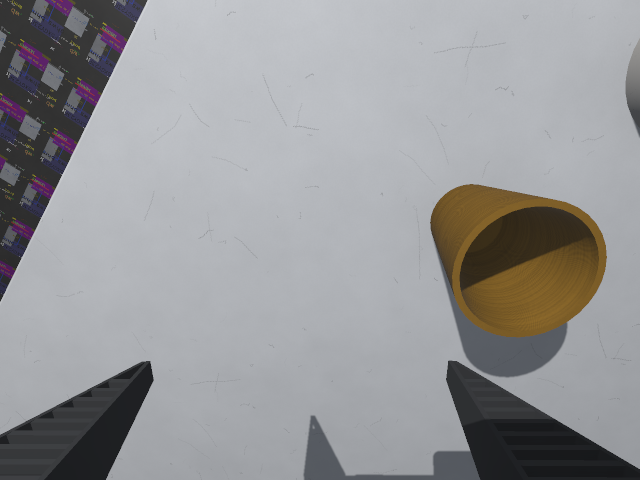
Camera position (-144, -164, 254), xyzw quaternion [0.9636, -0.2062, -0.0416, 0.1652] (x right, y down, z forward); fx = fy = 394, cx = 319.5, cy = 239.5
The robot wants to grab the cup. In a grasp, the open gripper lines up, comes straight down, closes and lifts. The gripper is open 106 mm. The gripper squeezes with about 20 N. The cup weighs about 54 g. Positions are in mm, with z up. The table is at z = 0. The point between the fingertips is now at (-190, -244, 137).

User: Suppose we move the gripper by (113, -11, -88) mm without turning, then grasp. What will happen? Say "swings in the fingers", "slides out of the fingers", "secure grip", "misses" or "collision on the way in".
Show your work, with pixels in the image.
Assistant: Open fingertips: (409, 210) and (608, 209)
Their height above the table: 49 mm
Way in: clear.
The fingers overlap it by 35 mm from their tips.
Width at the pads: 65 mm
Once gripped, the pads press on it about 15° from head-on.
Weight: about 54 g
Center of mass: (491, 240), 21 mm horizontally from the middle of where it's gripped
The pads can hold that.
Answer: secure grip
